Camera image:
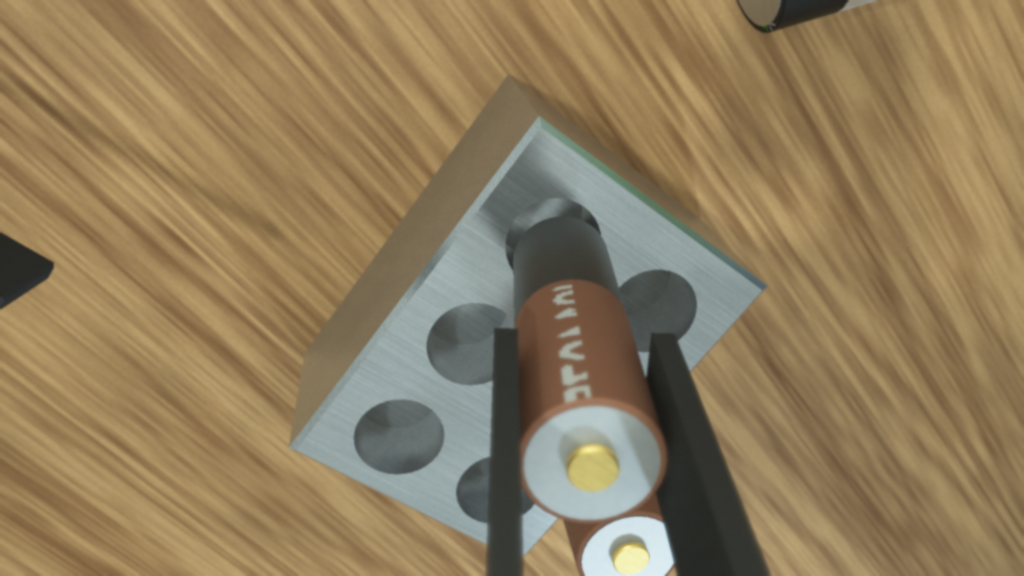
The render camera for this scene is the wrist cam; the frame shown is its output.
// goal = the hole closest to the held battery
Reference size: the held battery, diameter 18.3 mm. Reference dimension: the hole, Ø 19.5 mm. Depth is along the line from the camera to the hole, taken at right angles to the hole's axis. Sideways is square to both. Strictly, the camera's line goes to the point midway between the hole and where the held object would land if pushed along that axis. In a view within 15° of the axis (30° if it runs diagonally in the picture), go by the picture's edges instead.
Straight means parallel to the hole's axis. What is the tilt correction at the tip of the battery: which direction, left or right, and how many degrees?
Left, 7°
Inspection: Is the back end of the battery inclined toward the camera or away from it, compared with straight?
The back end is inclined 4° toward the camera.
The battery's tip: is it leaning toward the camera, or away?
away
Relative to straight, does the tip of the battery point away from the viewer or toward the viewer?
away
